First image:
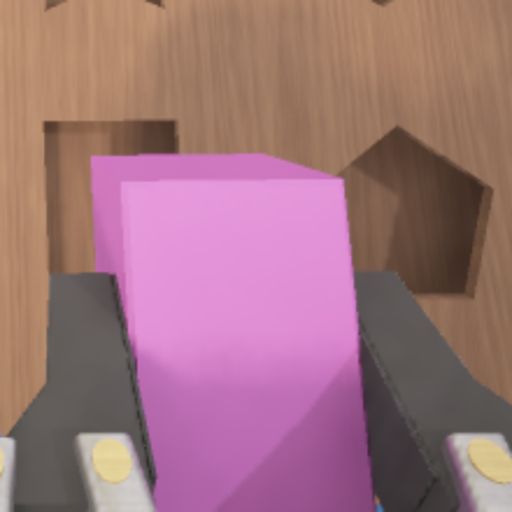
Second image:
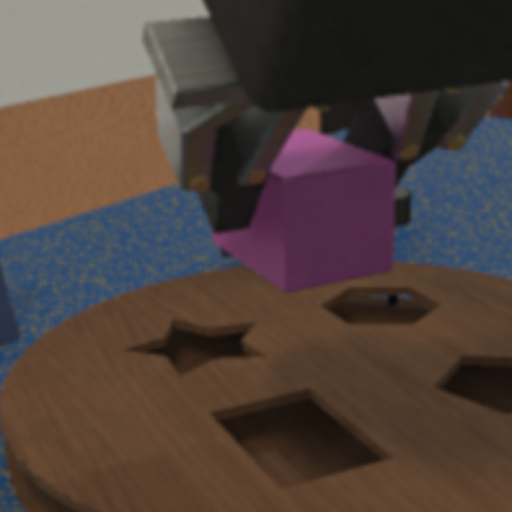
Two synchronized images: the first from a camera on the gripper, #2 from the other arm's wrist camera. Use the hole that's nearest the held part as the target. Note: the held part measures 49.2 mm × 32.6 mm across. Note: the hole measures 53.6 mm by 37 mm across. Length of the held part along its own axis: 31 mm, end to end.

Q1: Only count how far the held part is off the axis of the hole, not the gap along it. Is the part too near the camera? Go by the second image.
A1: No
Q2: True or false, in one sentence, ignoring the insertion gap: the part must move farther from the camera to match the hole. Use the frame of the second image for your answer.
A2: False, it must not move farther from the camera.
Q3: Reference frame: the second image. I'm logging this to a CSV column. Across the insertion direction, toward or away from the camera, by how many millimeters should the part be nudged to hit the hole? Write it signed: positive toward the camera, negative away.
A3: 1
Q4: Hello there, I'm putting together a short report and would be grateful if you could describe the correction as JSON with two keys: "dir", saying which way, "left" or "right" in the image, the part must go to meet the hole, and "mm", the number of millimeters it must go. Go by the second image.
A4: {"dir": "left", "mm": 2}
